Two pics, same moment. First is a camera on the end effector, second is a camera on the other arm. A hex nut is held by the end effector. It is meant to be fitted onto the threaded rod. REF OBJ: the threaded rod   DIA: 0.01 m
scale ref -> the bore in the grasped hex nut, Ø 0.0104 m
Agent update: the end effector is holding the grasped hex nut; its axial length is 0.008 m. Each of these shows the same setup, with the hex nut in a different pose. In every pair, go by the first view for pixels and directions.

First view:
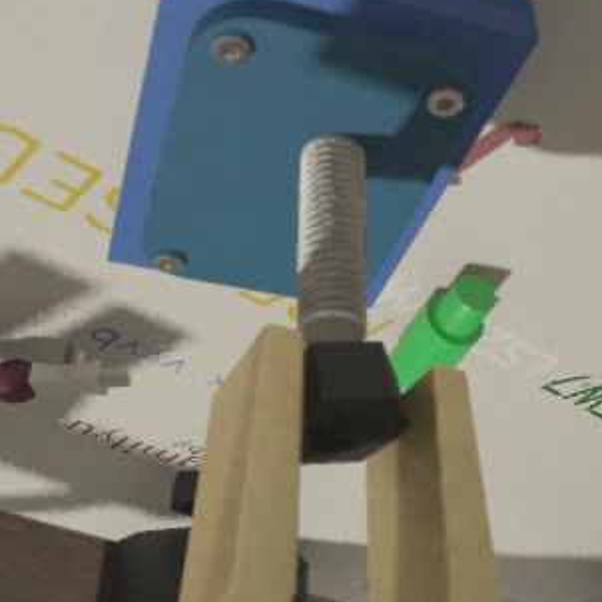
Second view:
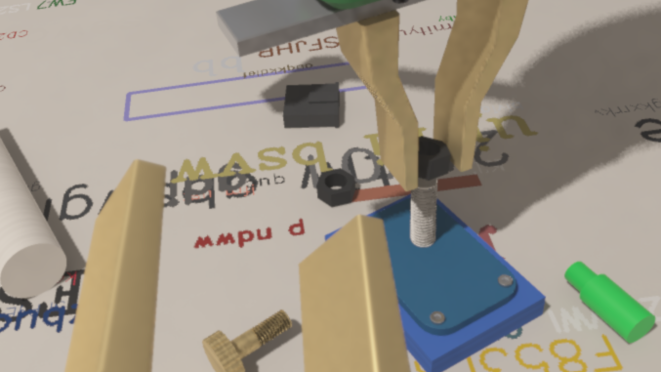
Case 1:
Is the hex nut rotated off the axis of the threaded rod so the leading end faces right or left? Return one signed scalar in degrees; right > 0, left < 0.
-10.9
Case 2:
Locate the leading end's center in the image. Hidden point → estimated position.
[331, 375]
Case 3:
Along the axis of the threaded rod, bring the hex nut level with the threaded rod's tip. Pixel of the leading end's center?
[331, 334]
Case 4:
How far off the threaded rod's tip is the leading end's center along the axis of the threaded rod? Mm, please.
6.3 mm

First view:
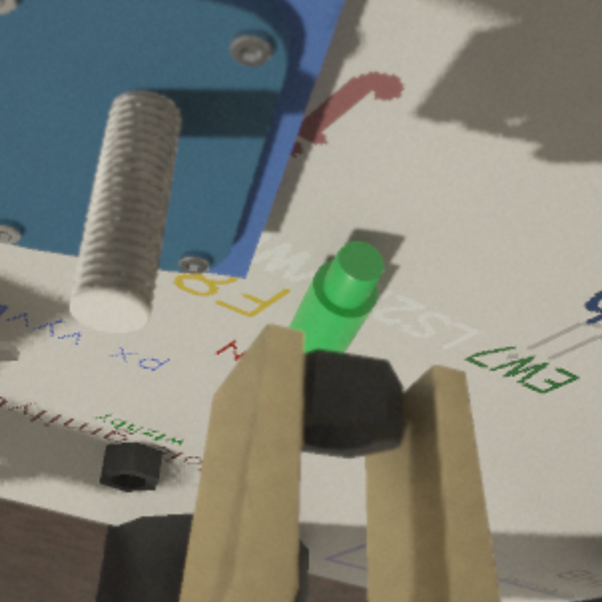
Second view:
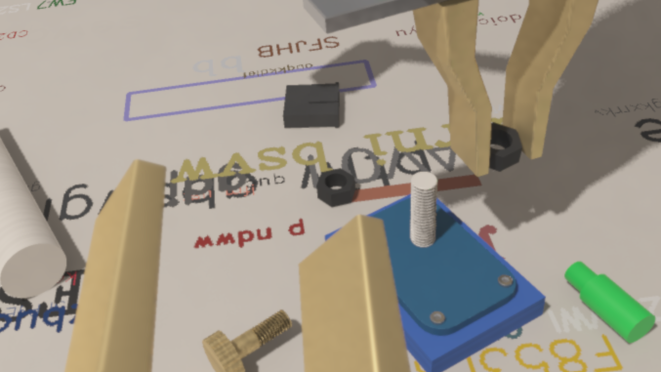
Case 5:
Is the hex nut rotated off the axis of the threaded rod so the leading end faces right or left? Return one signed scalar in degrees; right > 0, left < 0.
+1.8
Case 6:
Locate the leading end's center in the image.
[336, 374]
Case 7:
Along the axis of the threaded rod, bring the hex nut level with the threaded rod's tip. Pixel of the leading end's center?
[337, 366]
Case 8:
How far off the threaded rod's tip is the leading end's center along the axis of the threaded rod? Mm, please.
1.1 mm

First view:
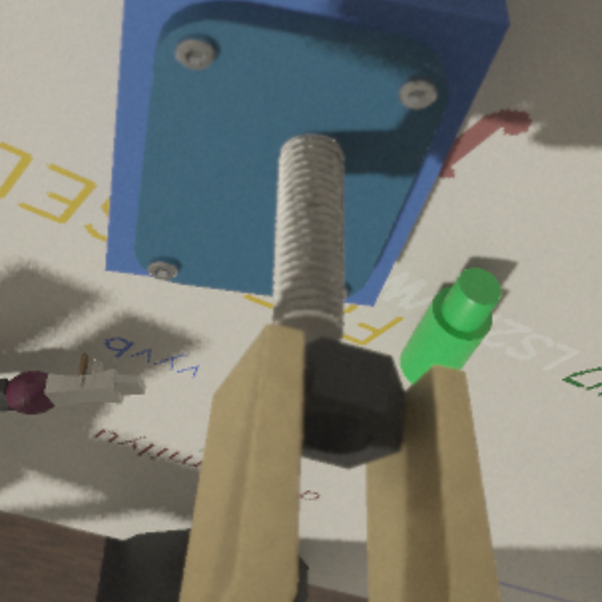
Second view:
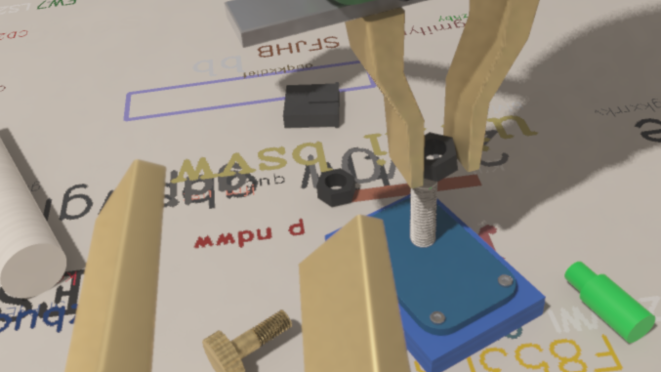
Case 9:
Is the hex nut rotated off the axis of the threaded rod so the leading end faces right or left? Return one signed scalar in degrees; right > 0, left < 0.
+7.9
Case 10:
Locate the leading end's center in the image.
[340, 376]
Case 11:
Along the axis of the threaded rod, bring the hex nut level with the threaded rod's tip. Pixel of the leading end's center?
[340, 340]
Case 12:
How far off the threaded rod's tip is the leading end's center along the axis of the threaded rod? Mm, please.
5.6 mm

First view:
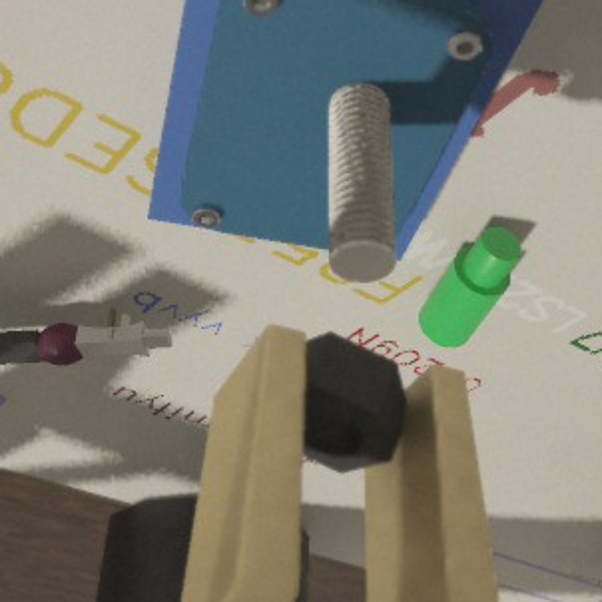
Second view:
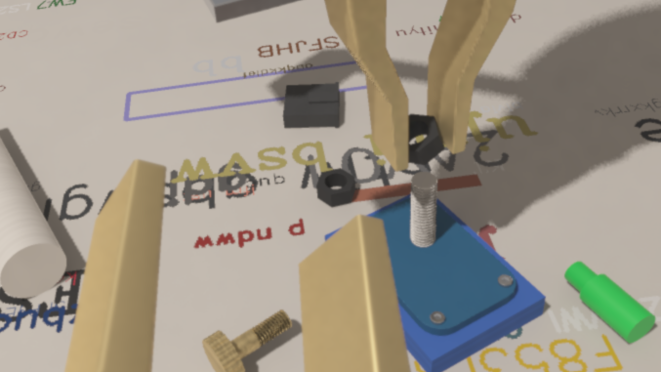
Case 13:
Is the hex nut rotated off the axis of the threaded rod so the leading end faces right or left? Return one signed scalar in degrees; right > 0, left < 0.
+18.9
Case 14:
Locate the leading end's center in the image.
[346, 378]
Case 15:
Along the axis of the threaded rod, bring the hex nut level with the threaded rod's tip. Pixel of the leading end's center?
[345, 265]
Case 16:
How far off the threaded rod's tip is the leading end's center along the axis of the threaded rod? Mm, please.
18.4 mm
